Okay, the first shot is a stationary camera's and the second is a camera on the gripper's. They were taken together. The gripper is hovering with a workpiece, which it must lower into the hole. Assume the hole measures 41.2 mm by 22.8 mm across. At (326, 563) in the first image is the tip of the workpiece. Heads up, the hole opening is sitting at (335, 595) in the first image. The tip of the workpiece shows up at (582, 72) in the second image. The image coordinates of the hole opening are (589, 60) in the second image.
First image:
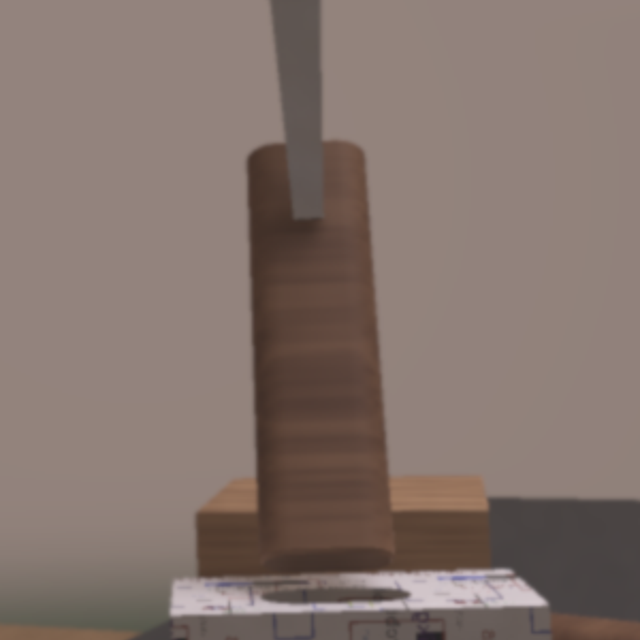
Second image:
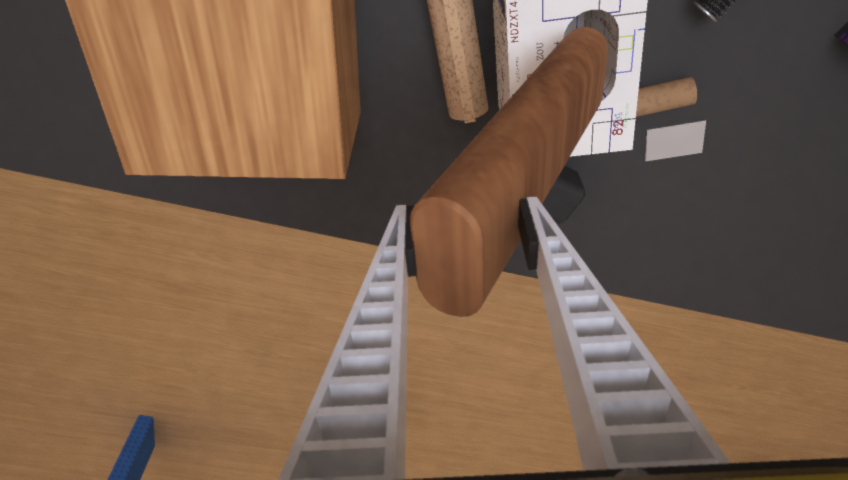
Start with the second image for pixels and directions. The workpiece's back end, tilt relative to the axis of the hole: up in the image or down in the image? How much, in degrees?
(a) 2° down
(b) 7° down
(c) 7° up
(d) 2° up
a
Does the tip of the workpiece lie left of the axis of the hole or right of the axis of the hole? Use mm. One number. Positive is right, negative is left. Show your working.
Tip at (582, 72), hole at (589, 60)
Gap along the axis ≈ 8.1 mm
Pushed straight in, it lands at (578, 65)
Its miss has a component of 10.8 px left
Scale that way ≈ 2.38 px/mm
Offset = 10.8 / 2.38 = 4.5 mm
So: -4.5
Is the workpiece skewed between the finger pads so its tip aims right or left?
Right
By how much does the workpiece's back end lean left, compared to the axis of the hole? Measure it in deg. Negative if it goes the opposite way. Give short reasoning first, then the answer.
Tip at (582, 72)
50 mm back along its center line: (545, 124)
If it were straight, that would be at (614, 125)
The difference has a component of 65.2 px left
At about 2.91 px/mm, that's 65.2 / 2.91 = 22.4 mm
Its back end leans asin(22.4 / 50) = 27° that way, so its tip points right
So: 27
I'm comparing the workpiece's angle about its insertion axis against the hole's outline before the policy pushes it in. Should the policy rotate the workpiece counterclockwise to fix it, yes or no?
Yes.
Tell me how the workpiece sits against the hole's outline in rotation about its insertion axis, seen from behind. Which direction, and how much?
Clockwise, 4 degrees
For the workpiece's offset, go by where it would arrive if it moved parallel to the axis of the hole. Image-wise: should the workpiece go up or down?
Up
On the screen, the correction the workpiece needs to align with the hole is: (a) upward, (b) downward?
(a) upward
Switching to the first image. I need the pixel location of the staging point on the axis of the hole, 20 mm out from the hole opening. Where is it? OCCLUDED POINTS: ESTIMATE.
(332, 521)
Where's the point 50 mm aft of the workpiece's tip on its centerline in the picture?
(318, 395)
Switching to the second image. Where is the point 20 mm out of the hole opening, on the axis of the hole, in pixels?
(601, 78)
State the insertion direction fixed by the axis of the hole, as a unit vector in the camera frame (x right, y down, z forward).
[0.00, -0.60, 0.80]
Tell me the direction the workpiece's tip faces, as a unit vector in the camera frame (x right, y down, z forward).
[0.44, -0.57, 0.70]
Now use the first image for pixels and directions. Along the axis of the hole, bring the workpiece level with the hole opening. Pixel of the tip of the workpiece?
(328, 592)
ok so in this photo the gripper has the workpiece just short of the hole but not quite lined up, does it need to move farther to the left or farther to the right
farther to the right
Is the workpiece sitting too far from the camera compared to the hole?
Yes
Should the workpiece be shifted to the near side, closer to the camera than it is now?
Yes
